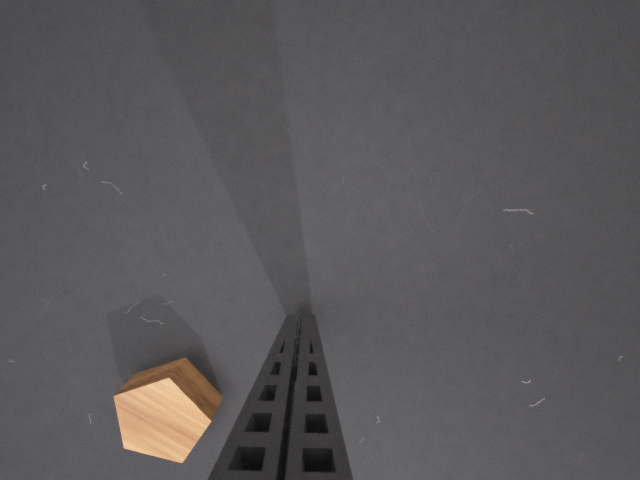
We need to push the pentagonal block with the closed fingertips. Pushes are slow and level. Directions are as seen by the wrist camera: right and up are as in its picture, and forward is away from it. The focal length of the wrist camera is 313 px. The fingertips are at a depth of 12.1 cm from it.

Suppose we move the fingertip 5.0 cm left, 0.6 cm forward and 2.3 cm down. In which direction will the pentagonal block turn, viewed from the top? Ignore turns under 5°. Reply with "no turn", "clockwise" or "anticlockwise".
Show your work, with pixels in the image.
The push goes from (301, 324) to (179, 377).
In the image, it goes mostly left.
The center of mass is at (168, 409). Projected to the push's height, it's at (171, 405).
The push's line passes above the center of mass.
Pushing left, above the center of mass, turns it counterclockwise.
Answer: anticlockwise
